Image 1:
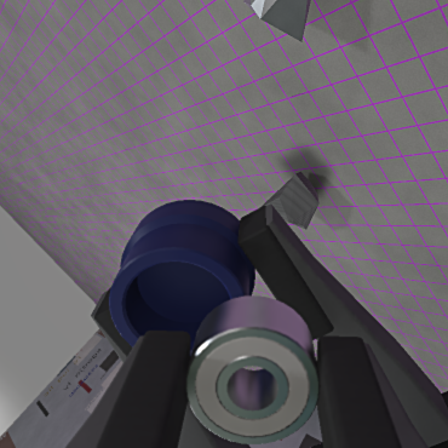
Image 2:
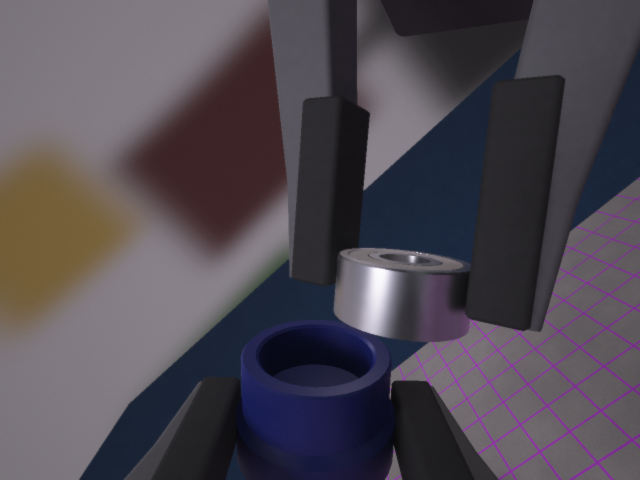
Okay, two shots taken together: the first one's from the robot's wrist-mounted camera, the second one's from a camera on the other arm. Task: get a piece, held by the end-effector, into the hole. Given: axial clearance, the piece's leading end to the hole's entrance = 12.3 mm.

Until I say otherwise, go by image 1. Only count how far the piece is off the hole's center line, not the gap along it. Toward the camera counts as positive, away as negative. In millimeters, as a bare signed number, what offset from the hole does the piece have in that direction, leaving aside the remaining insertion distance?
2.8
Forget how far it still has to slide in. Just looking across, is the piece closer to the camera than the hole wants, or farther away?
closer
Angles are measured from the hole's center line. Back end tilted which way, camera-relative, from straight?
Toward the camera.
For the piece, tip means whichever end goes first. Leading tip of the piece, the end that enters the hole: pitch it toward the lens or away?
Toward the lens
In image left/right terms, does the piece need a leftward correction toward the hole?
Yes
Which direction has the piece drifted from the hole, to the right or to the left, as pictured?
It has drifted to the right.
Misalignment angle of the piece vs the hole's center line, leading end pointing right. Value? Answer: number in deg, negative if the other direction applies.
+1
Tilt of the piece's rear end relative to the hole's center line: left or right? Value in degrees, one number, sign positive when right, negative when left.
-1
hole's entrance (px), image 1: (178, 309)
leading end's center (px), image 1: (253, 350)
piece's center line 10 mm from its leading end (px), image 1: (252, 386)
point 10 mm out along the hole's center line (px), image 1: (169, 341)
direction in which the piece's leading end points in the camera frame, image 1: [0.02, -0.20, 0.98]
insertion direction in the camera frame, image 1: [0.02, -0.31, 0.95]
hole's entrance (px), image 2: (316, 350)
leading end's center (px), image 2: (398, 315)
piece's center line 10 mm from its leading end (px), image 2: (404, 261)
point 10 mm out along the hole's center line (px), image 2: (316, 306)
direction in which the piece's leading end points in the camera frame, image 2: [-0.07, 0.99, 0.11]
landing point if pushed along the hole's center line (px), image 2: (394, 376)
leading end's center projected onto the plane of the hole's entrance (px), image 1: (254, 310)
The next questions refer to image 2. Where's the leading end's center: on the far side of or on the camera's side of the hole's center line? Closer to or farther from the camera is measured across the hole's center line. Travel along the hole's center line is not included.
camera's side
